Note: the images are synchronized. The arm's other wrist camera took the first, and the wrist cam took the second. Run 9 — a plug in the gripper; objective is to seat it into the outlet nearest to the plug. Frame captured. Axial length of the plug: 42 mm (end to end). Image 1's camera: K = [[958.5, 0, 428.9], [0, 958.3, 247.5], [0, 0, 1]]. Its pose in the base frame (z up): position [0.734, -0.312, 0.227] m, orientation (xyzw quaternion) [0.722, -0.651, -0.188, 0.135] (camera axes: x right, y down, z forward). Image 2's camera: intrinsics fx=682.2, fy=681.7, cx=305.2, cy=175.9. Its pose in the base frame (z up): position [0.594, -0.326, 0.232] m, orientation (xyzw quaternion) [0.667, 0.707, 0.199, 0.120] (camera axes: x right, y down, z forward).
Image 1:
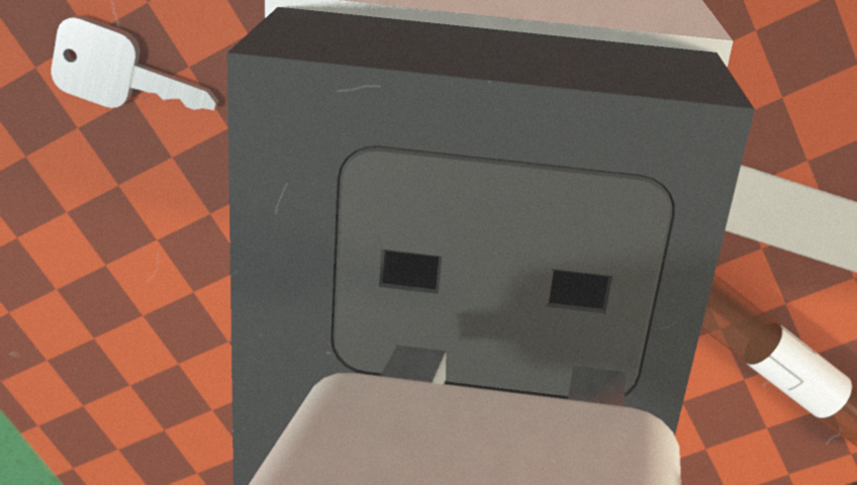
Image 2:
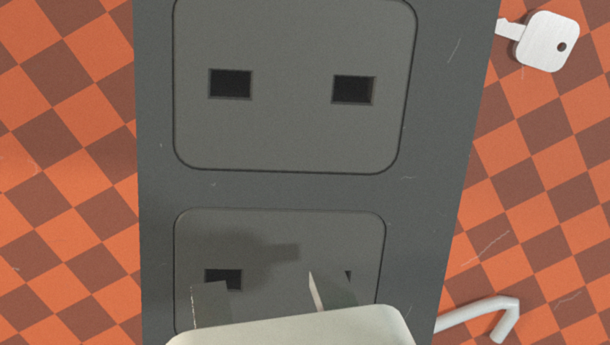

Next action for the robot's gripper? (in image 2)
Tilt the plug's rear end 7° to the left and 5° toward the viewer, pivoting on its leading end. Turn it 4° clockwise, as seen from its rear end. Shift the plug 2.0 mm to the right and 7.2 mm away from the viewer. Then guide it straight in.
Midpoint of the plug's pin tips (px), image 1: (508, 370)
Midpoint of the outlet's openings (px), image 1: (493, 281)
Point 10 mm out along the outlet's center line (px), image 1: (490, 320)
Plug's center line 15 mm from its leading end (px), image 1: (489, 435)
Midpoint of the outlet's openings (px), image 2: (278, 281)
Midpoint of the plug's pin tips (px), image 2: (267, 281)
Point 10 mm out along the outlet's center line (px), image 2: (281, 311)
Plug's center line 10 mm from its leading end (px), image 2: (277, 318)
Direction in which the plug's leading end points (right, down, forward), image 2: [-0.22, -0.50, 0.84]
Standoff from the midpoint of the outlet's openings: 10.0 mm
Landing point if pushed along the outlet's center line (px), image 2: (265, 252)
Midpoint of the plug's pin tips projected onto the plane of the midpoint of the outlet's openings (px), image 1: (510, 329)
